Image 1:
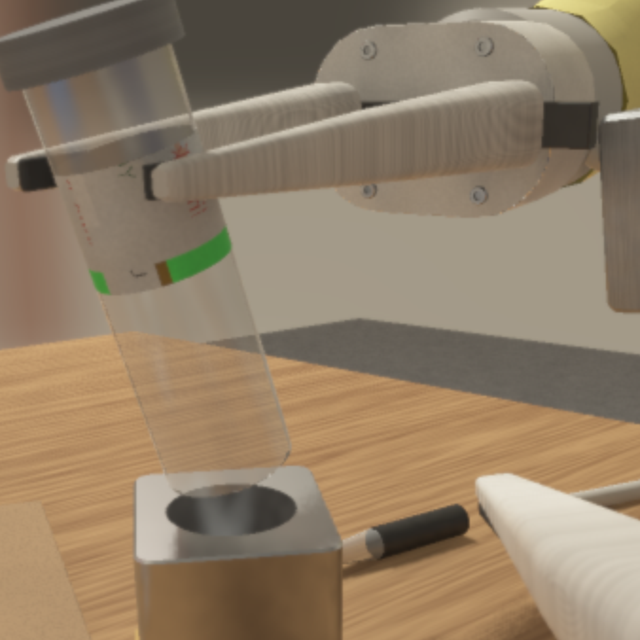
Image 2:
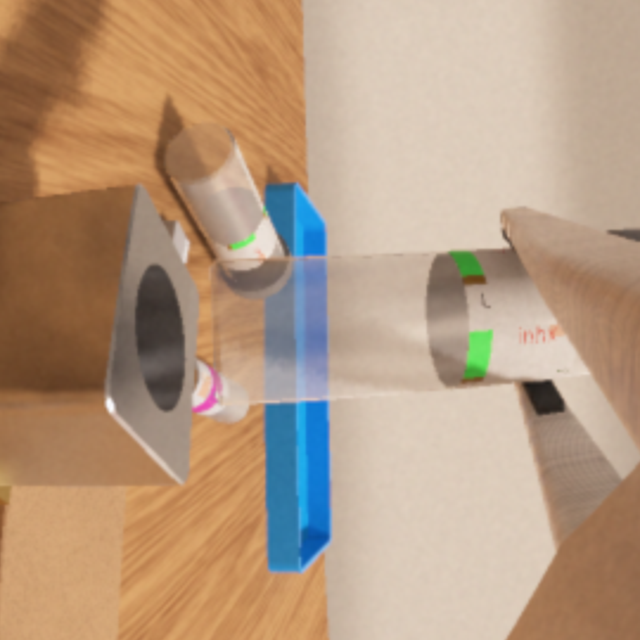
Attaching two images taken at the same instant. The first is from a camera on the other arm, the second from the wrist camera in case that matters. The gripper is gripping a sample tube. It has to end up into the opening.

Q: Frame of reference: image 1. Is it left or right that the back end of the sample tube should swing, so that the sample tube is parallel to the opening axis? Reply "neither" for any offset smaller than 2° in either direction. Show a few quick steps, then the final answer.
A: Leading end at (230, 464)
50 mm back along its center line: (155, 242)
If it were straight, that would be at (222, 226)
The difference has a component of 66.3 px left
At about 5.2 px/mm, that's 66.3 / 5.2 = 12.7 mm
Its back end leans asin(12.7 / 50) = 15° that way, so its leading end points right
=> Right
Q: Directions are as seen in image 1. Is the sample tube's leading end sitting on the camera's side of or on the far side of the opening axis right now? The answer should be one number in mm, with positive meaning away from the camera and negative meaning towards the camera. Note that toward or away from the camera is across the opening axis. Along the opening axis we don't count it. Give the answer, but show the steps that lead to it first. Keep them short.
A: Image 1: leading end at (230, 464), opening at (231, 508)
Image 2: leading end at (212, 332), opening at (162, 337)
Let g be the gap along the axis, d the offset away from image 1's camera, and s the offset to the right in image 1
s ≈ 0.1 mm
In image 1 it looks 9.2 mm out along the axis: 0.92 g + 0.4 d = 9.2
In image 2 it looks -0.2 mm across the axis (down is positive): 0.82 d - 0.57 s = -0.2
Solving: g = 10.1 mm, d = -0.2 mm
=> -0.2
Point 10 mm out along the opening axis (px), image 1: (229, 465)
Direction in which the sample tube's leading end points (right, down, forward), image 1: [0.26, 0.86, 0.44]
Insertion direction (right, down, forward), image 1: [0.02, 0.94, 0.33]
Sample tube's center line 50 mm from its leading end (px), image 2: (468, 318)
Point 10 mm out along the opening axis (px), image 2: (212, 333)
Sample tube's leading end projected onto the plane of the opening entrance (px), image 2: (162, 336)
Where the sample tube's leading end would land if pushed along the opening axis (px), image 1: (231, 508)
